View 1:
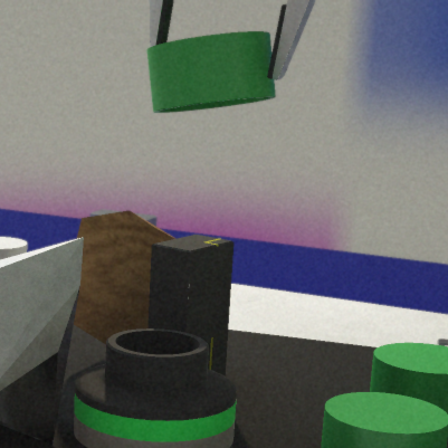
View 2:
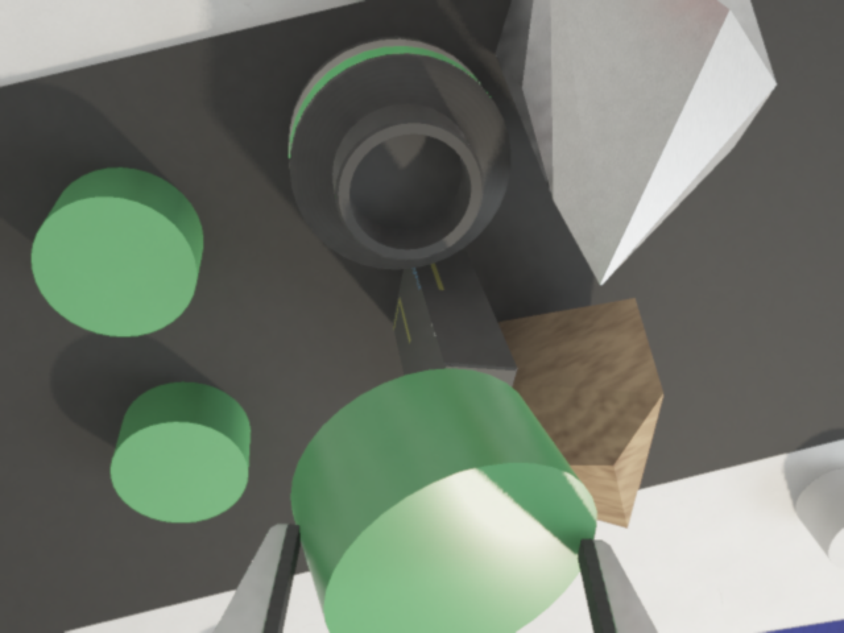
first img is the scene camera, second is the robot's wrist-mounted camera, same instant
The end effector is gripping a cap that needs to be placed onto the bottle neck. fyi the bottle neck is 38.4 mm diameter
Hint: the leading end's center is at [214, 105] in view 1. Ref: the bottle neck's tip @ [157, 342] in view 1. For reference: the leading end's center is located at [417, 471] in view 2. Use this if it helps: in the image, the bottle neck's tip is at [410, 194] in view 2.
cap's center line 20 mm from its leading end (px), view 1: [208, 48]
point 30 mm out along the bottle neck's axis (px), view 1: [161, 263]
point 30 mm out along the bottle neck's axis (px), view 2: [428, 245]
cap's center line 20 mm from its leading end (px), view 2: [461, 562]
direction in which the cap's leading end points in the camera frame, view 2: [-0.33, -0.54, 0.77]
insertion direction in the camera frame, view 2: [-0.14, -0.52, 0.84]
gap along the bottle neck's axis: 87.0 mm
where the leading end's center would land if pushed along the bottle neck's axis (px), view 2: [370, 247]
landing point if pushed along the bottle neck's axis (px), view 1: [200, 338]
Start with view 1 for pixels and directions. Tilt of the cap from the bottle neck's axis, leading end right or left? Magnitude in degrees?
right, 9°
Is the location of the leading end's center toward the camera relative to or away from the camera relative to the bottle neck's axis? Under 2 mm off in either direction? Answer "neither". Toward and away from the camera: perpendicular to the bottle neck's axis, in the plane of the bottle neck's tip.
away
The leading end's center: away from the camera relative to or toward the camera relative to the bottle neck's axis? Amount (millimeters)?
away, 8.3 mm
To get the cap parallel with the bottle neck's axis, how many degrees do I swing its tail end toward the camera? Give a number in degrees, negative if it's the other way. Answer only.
8
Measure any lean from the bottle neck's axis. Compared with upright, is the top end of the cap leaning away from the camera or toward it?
away
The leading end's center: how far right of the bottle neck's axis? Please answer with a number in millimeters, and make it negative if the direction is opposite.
16.0
